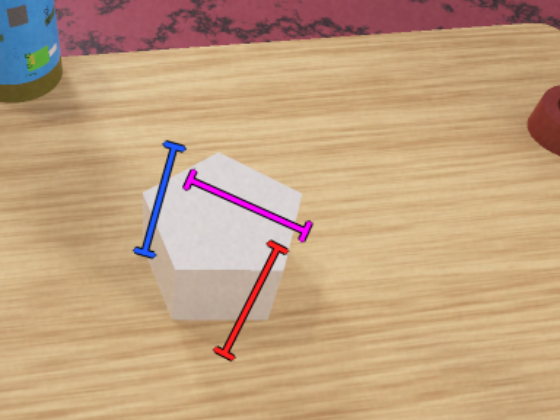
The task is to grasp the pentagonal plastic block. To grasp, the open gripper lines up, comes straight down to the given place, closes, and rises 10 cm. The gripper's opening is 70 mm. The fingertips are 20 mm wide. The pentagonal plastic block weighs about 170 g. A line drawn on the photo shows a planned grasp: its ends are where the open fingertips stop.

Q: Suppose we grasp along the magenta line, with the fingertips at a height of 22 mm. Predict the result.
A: It's held firmly, and lifts cleanly.
